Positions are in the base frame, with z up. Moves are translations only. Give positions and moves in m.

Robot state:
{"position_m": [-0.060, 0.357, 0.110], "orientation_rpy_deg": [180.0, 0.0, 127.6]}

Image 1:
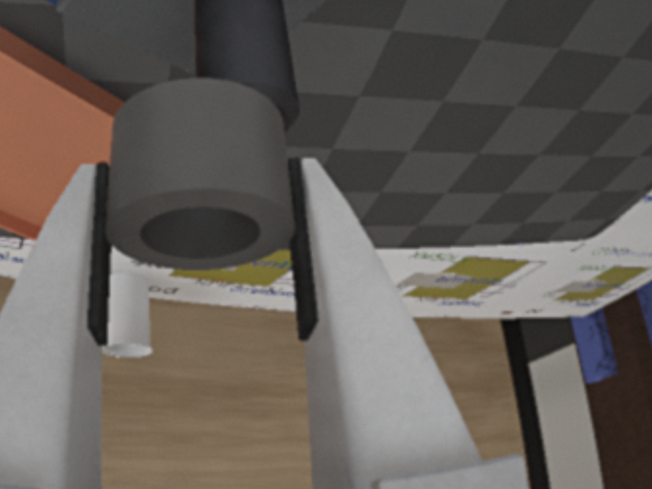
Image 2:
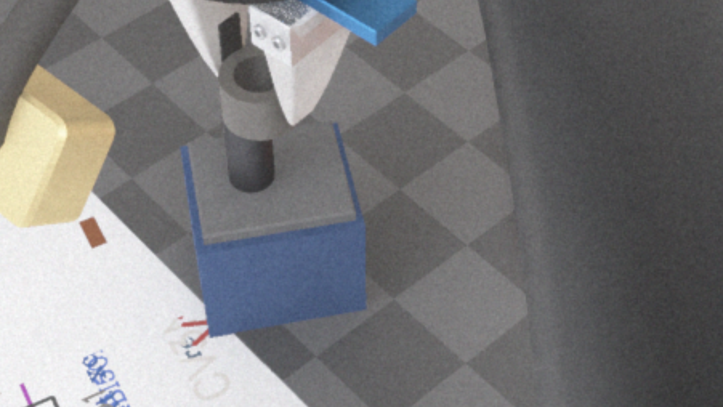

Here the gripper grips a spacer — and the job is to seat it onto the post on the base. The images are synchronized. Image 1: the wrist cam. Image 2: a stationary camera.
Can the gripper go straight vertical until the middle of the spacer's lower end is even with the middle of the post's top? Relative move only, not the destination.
[0.000, 0.000, -0.001]
